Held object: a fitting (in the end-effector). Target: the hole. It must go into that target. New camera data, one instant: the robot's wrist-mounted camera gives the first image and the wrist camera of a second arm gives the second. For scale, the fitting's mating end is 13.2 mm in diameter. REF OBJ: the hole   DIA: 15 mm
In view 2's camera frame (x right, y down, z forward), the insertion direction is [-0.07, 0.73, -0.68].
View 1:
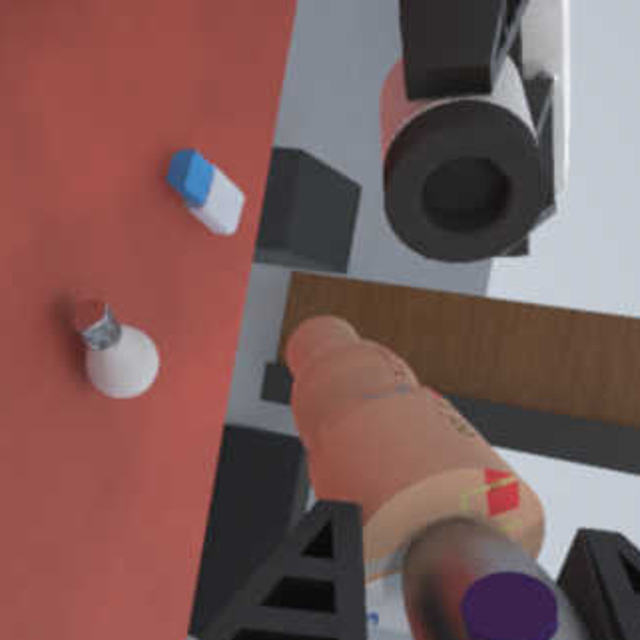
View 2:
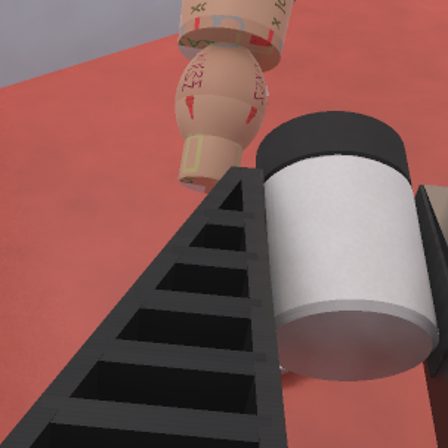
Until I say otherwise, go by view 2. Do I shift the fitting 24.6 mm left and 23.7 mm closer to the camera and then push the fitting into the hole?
Not yet. That move goes the wrong way. Tilt the fitting's rear end 8.5 deg left and 18.5 deg farther from the camera, pivoting on its tip. Shift the fitting 24.6 mm right and 23.7 mm closer to the camera. Then slide it straight in.
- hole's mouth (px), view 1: [464, 198]
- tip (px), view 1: [320, 347]
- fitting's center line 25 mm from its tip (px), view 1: [366, 422]
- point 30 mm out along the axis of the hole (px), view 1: [480, 304]
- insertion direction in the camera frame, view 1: [0.08, -0.66, 0.74]
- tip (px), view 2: [207, 185]
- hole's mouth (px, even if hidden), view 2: [329, 157]
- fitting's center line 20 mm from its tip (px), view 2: [220, 103]
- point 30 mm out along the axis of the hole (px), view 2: [318, 44]
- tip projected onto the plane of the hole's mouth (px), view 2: [205, 227]
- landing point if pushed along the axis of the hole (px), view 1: [321, 310]
